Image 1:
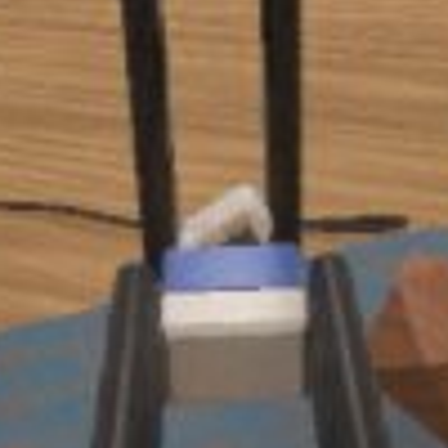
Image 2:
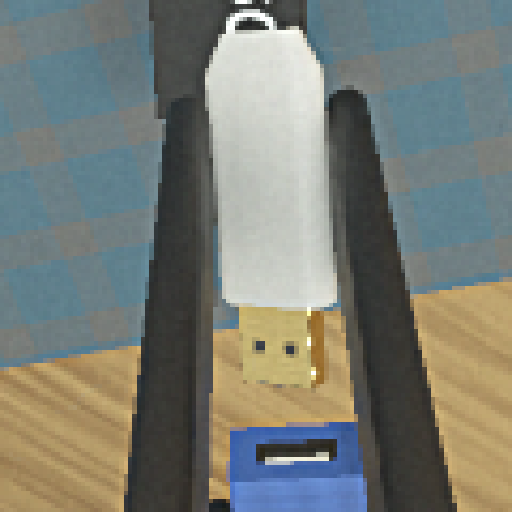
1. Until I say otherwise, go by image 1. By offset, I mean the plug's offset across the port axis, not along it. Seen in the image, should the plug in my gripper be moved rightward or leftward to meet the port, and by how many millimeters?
Rightward, 1.1 mm
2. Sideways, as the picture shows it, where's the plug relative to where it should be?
Too far left
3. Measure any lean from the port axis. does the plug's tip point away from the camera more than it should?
no
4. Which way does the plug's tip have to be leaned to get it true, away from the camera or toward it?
Away
